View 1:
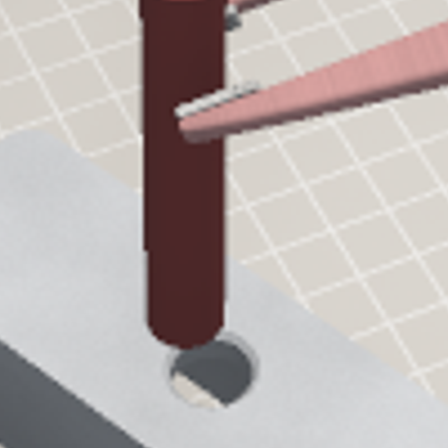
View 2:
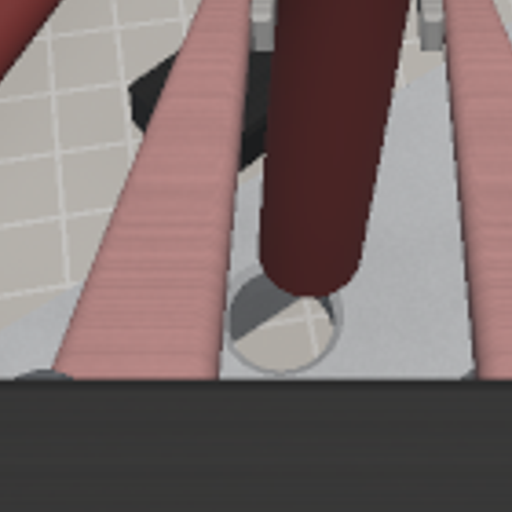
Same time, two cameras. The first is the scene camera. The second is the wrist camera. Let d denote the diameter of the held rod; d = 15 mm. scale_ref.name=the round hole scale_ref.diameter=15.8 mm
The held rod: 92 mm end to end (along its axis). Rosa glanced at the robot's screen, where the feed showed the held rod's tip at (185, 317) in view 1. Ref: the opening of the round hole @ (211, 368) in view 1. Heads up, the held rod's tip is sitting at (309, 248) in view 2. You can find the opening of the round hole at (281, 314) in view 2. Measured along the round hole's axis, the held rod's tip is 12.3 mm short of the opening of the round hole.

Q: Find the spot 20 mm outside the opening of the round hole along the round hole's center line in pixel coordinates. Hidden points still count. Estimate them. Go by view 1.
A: (212, 304)
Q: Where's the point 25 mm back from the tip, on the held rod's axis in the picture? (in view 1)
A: (184, 229)
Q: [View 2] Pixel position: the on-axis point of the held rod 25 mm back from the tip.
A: (321, 159)
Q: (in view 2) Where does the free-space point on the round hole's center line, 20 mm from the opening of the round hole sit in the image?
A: (281, 250)
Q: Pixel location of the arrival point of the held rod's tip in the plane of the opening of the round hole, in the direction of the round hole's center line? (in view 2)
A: (308, 287)
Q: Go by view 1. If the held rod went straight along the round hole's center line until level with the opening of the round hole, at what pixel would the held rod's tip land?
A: (185, 356)
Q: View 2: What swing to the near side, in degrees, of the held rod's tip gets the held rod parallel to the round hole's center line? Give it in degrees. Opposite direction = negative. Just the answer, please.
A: 0
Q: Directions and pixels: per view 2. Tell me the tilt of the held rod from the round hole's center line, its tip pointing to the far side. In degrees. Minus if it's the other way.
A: 0
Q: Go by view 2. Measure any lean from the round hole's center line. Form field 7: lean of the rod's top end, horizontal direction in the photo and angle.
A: Right, 2°
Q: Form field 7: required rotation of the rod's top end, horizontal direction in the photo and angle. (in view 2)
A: Left, 2°
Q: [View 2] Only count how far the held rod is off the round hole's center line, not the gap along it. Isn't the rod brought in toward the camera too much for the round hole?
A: No
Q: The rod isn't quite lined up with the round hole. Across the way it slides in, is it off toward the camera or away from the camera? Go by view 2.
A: away
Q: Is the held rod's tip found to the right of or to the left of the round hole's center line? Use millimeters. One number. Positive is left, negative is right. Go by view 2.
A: -3.9
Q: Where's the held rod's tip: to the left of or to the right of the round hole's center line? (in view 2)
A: right
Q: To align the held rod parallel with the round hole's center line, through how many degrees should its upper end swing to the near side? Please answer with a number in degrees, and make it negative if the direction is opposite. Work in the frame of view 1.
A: +2
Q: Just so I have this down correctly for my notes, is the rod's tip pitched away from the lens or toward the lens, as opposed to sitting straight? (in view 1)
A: Toward
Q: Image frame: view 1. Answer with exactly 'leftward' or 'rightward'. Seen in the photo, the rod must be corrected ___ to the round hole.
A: rightward
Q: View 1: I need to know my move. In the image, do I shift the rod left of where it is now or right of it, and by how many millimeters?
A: Right of it, 5.1 mm
